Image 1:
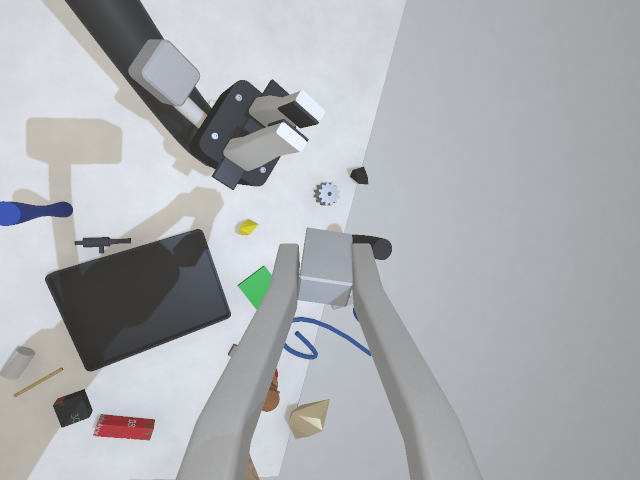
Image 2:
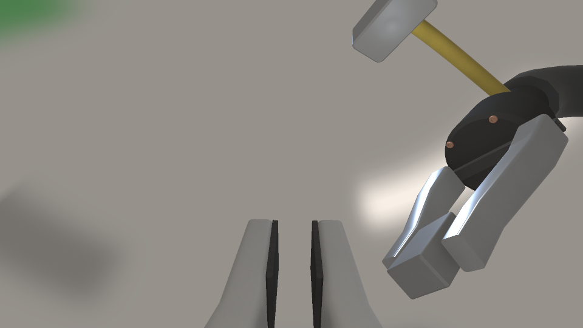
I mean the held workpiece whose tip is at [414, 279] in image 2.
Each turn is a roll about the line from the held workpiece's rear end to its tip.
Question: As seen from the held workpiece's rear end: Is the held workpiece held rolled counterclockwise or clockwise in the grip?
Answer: Clockwise
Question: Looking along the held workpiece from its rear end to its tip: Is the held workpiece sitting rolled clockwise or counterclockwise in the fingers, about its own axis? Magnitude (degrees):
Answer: Clockwise, 8°
